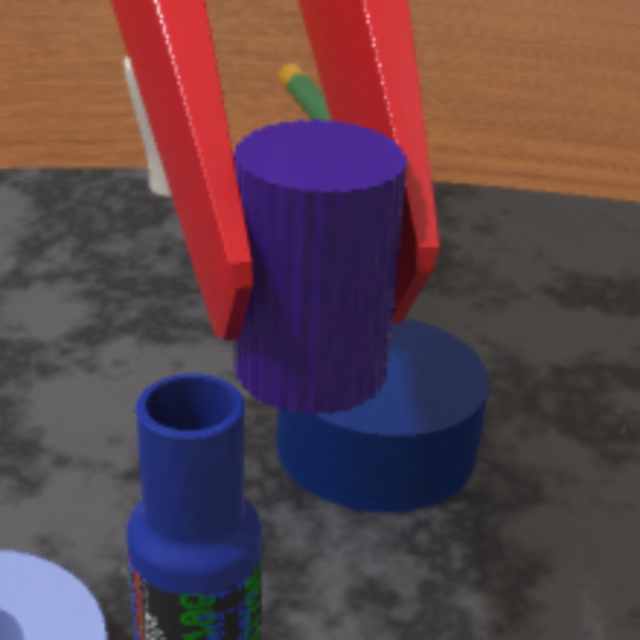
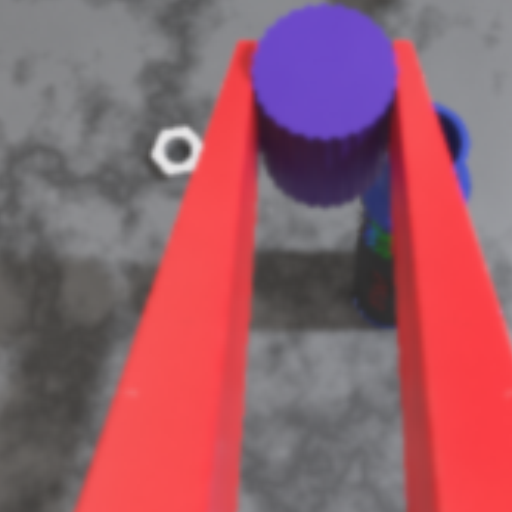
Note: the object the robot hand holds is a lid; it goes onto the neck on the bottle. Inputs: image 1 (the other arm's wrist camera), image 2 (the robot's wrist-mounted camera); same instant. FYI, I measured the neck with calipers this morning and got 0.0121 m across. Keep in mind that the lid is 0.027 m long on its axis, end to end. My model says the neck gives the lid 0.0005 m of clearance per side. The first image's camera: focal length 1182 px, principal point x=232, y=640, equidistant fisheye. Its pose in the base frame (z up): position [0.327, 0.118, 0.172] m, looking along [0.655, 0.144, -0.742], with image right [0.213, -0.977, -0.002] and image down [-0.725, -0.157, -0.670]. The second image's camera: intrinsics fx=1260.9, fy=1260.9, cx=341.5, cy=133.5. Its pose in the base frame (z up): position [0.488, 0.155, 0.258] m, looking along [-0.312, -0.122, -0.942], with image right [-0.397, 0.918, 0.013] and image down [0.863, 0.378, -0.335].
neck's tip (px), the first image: x=190, y=403
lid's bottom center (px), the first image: x=310, y=368
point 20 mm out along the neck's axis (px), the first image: x=185, y=245
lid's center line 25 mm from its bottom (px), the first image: x=320, y=170
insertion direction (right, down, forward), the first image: [0.00, 0.67, 0.74]
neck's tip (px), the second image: x=426, y=142
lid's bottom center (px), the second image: x=324, y=148
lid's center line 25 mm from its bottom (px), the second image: x=324, y=76
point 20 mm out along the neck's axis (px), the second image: x=438, y=88
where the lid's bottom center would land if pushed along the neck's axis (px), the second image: x=324, y=152
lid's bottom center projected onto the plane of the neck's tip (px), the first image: x=310, y=381
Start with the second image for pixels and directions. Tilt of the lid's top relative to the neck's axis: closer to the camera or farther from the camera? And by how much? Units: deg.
farther, 1°
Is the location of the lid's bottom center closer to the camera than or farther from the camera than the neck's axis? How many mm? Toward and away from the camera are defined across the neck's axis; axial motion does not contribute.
closer, 3.3 mm
